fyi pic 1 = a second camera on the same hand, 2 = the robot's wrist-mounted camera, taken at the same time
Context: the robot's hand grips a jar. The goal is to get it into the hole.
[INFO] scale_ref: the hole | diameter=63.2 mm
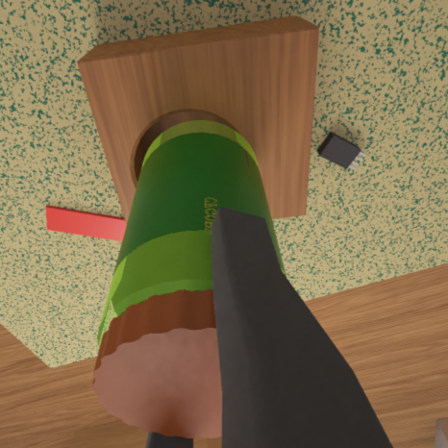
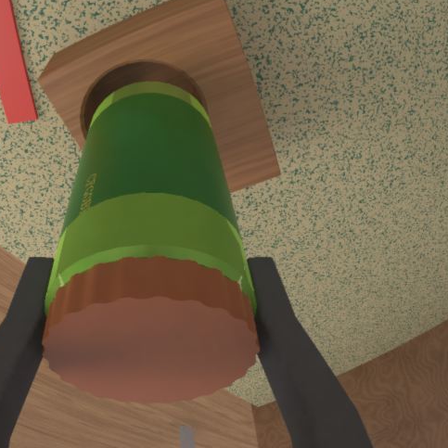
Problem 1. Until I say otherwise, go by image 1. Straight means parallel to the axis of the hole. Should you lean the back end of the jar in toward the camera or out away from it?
toward
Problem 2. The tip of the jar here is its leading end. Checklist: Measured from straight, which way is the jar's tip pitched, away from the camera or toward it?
The tip is pitched 2° toward the camera.
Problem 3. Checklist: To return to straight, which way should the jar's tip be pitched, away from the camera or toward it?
The tip should be pitched 2° away from the camera.
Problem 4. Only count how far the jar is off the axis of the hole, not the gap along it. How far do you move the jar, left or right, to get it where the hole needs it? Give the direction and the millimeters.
5 mm left
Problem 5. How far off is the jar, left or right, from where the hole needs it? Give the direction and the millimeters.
5 mm right
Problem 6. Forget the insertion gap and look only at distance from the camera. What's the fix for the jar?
Move it away from the camera.
